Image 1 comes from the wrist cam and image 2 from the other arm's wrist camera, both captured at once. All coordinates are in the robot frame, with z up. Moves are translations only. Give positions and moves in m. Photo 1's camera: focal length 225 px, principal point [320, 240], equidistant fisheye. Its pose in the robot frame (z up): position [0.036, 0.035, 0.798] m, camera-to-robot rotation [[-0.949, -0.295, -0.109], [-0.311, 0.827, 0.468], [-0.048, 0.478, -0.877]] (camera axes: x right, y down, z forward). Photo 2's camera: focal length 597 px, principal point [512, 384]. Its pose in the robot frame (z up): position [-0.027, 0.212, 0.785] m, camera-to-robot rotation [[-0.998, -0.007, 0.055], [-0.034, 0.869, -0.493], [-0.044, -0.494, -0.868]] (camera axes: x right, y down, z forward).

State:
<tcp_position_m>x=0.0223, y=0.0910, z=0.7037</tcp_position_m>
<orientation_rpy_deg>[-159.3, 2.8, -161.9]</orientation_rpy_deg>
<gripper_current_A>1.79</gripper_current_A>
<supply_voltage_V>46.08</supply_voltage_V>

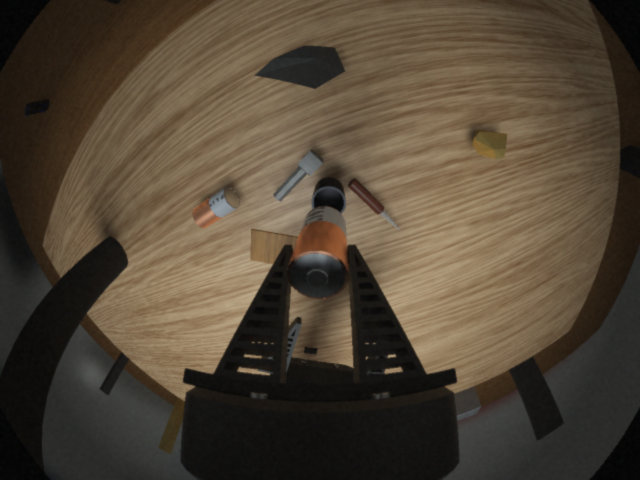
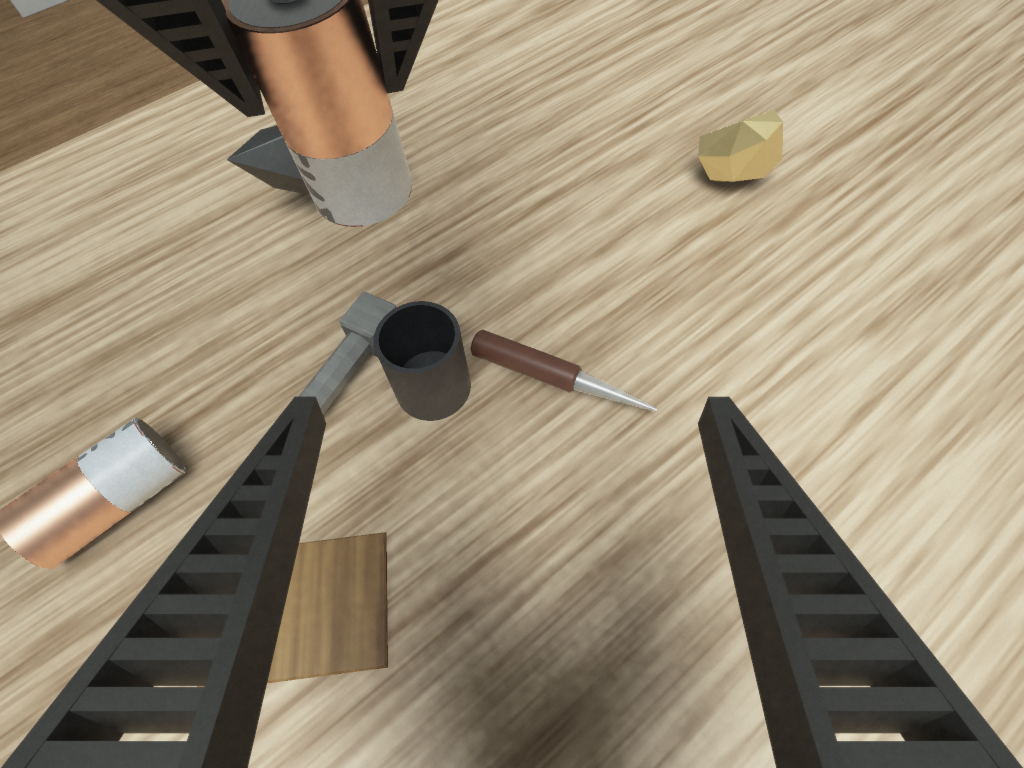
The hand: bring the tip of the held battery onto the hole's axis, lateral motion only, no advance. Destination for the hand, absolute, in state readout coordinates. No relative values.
x=0.0186, y=0.0963, z=0.7037
